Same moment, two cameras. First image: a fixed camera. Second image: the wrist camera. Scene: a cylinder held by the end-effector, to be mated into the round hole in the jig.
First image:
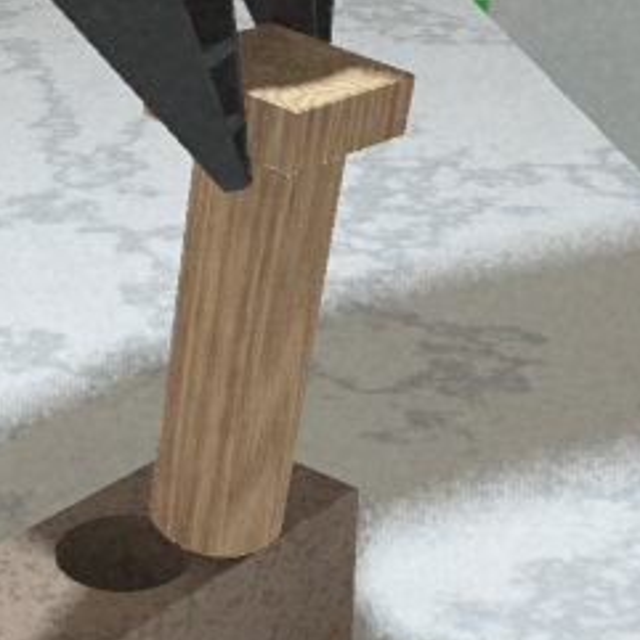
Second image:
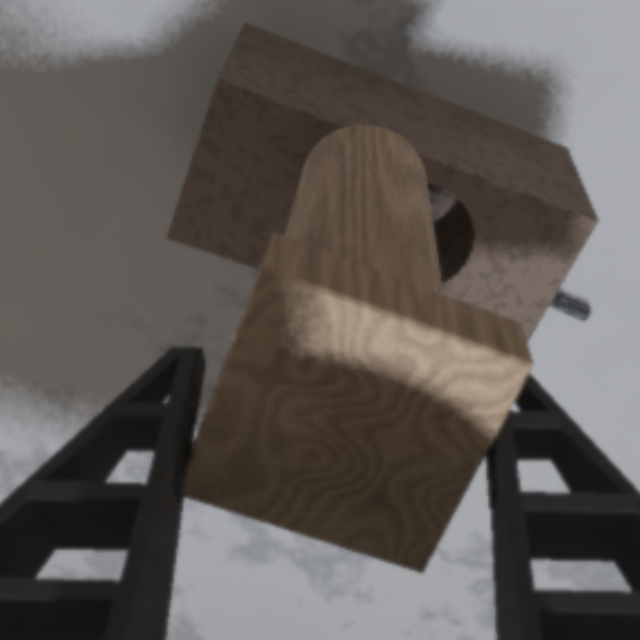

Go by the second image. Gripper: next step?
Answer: Tilt the cylinder's rear end 7 deg to the far side, pivoting on its tip. Shift the cylinder 12.3 mm right and 18.1 mm to the far side. Then guide it straight in.
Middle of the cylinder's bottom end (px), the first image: (214, 522)
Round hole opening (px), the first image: (124, 551)
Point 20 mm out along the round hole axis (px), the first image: (122, 478)
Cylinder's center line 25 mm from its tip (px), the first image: (228, 432)
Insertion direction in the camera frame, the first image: [0.04, 0.90, 0.43]
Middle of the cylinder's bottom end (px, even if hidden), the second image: (363, 183)
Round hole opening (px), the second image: (412, 238)
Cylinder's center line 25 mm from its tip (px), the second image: (361, 217)
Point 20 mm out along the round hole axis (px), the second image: (413, 276)
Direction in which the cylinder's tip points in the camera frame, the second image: [0.00, -0.39, 0.92]
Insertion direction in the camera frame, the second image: [0.01, -0.50, 0.86]
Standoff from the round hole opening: 4.9 mm
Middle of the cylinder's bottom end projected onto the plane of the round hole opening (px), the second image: (364, 175)
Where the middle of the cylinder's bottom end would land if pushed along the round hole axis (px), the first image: (214, 539)
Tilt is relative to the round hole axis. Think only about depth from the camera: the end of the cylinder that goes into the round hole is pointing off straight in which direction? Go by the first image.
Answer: Away from the camera
